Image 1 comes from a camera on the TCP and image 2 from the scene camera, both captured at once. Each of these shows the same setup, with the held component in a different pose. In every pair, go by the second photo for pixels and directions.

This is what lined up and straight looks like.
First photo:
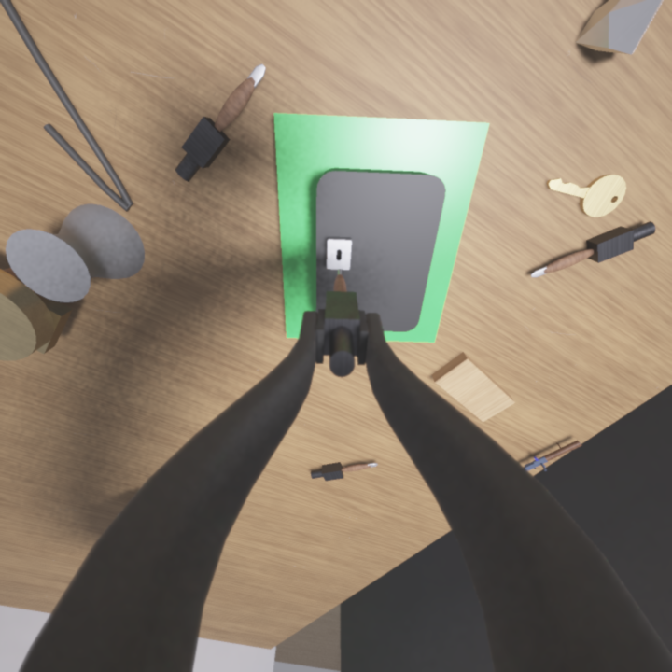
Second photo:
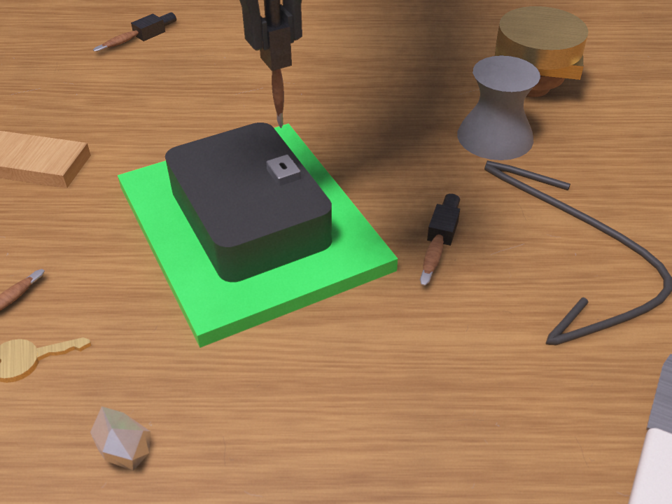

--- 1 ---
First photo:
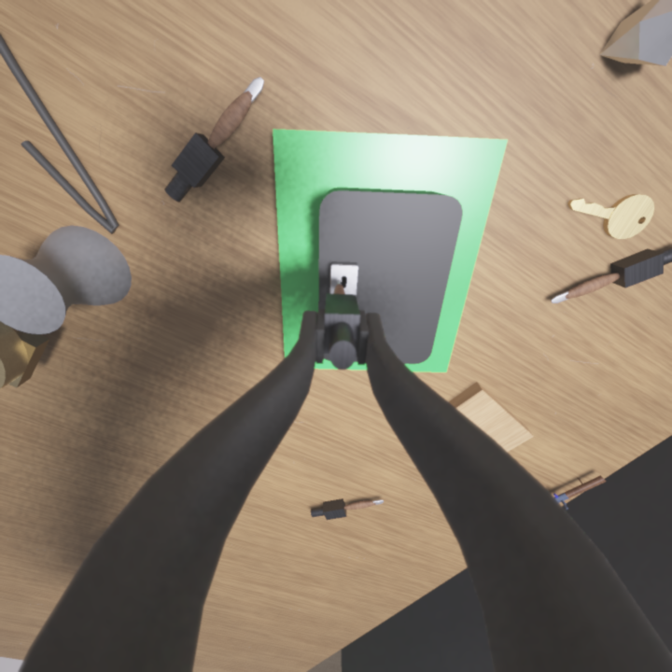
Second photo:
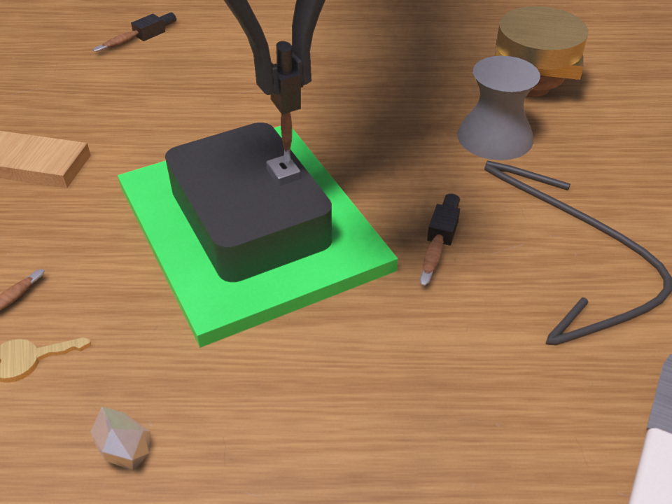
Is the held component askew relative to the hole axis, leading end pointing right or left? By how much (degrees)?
1° left

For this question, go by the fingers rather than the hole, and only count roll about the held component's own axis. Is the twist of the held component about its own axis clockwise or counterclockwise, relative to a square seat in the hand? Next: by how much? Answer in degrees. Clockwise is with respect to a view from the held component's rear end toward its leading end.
0°
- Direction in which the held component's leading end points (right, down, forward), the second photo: [-0.02, 0.66, 0.75]
